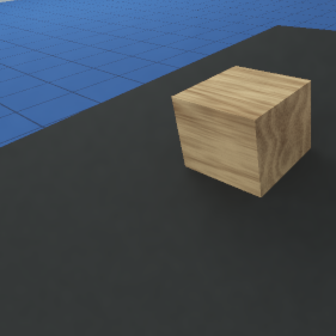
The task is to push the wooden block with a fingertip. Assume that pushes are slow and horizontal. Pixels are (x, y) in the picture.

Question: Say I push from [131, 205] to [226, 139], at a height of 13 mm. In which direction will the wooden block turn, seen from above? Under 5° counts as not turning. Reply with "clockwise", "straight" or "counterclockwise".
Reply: clockwise
